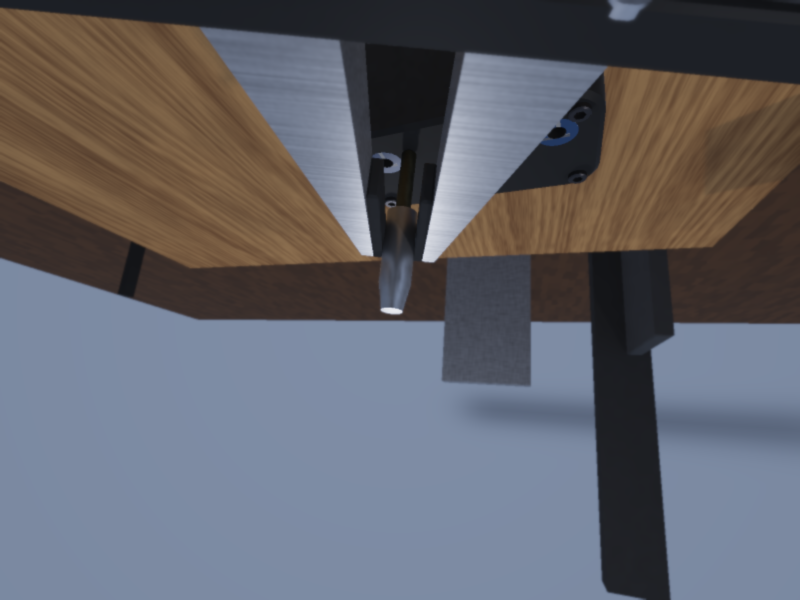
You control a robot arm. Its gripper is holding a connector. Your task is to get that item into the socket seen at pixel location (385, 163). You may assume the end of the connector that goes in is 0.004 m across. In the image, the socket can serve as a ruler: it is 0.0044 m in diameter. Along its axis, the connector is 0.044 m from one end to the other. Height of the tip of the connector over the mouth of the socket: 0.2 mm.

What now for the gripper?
Shift the connector 6.2 mm to the left and 6.0 mm further from the camera. Then push it straight in.

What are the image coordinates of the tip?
(409, 152)

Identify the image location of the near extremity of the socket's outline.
(386, 158)

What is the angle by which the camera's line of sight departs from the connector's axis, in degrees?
55°

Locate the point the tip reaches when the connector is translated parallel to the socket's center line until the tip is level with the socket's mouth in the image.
(409, 152)

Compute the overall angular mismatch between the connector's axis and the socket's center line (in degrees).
2°
